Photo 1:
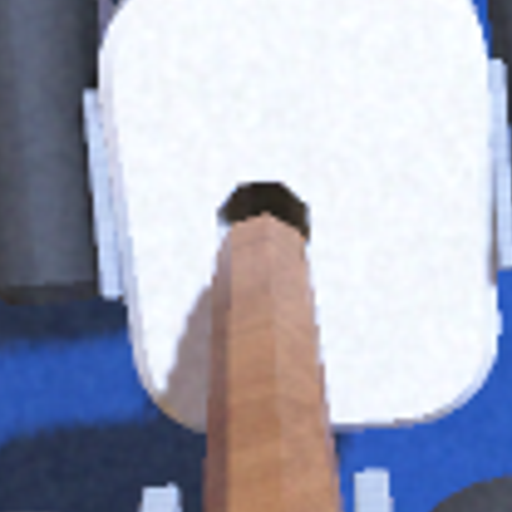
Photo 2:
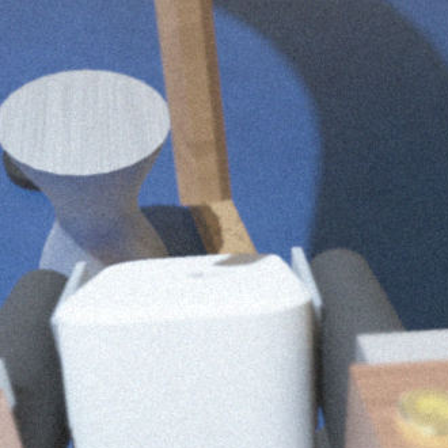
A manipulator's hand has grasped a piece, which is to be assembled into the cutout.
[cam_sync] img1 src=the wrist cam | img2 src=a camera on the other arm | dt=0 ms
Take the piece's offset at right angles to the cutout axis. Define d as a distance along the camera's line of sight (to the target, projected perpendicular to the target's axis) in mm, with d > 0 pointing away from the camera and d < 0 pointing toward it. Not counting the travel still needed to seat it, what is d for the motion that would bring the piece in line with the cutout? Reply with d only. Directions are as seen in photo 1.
0.7

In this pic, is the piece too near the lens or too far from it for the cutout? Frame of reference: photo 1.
Too near

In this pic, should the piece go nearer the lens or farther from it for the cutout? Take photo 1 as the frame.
Farther

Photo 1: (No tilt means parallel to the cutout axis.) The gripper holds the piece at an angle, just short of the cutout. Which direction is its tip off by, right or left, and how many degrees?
Left, 2 degrees

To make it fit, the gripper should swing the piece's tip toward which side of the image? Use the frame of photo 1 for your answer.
Right

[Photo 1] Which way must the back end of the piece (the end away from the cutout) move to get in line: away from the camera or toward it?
Away from the camera
